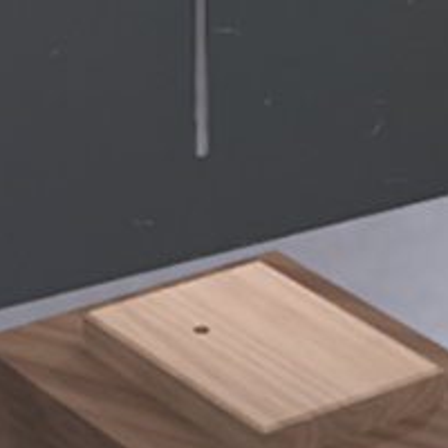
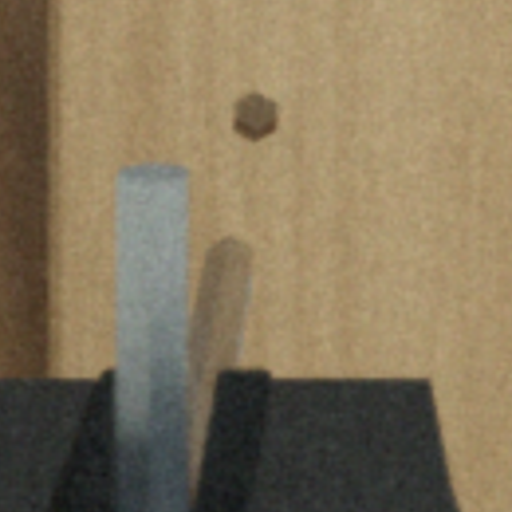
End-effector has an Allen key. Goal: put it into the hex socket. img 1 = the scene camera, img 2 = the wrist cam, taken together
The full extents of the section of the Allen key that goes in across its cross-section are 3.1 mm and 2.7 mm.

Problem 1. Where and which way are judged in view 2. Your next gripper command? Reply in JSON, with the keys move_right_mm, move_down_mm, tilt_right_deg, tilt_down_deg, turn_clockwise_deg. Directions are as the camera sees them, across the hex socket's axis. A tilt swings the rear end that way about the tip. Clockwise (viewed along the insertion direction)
{"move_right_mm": -0.3, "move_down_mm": 0.5, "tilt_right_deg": 0, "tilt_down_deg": 0, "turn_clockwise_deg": 0}
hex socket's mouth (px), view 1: (201, 330)
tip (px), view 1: (200, 153)
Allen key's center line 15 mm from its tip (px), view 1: (199, 77)
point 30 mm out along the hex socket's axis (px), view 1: (200, 186)
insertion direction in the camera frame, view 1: [-0.05, 0.86, 0.51]
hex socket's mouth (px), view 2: (254, 116)
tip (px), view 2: (230, 261)
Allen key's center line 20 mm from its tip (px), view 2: (208, 375)
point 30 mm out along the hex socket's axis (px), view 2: (230, 238)
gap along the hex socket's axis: 36.4 mm
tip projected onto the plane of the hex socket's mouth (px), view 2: (259, 109)
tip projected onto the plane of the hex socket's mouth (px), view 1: (201, 328)
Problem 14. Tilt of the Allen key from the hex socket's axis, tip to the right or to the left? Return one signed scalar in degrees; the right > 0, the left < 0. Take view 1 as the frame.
0
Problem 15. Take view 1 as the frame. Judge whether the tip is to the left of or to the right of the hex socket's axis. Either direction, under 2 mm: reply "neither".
neither
